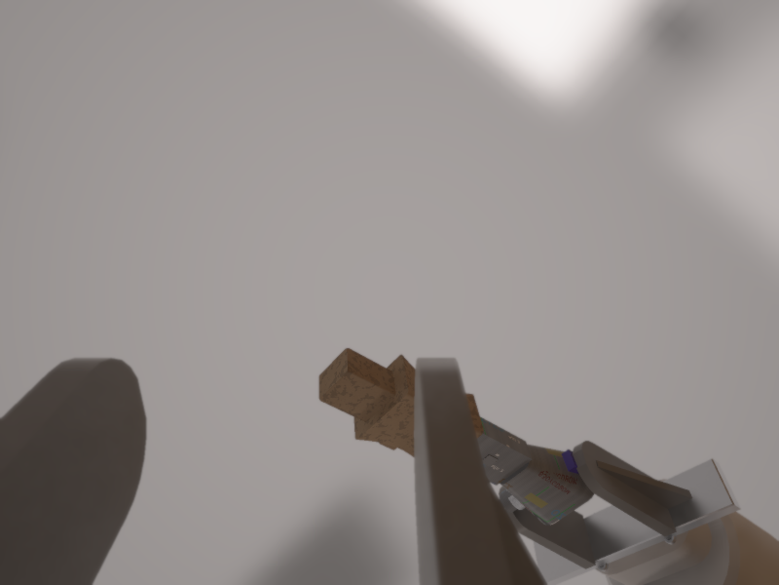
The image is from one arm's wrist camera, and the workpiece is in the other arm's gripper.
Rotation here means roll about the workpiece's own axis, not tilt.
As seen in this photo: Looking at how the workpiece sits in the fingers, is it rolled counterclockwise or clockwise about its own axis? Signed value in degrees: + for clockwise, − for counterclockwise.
-7
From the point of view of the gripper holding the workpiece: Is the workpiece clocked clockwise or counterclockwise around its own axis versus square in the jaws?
clockwise
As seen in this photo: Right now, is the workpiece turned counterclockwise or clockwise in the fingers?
counterclockwise
